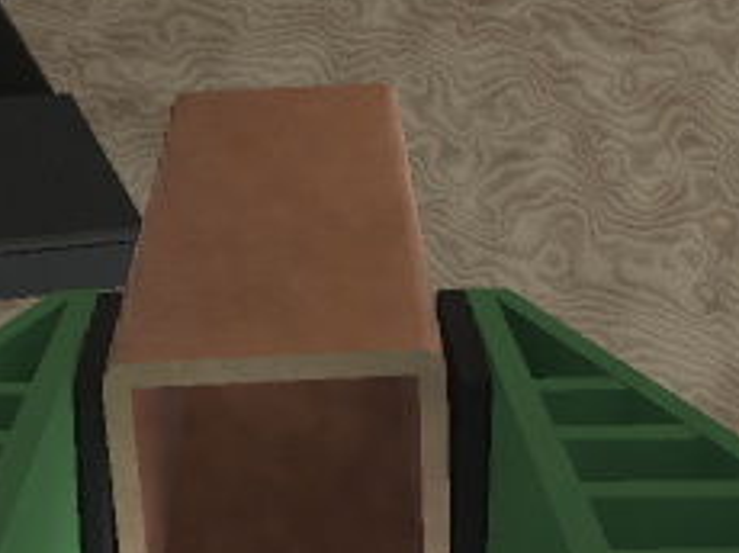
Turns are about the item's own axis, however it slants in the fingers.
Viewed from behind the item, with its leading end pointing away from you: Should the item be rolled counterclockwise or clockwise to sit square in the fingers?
clockwise

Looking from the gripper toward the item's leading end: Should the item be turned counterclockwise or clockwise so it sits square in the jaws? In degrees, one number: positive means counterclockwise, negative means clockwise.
-3
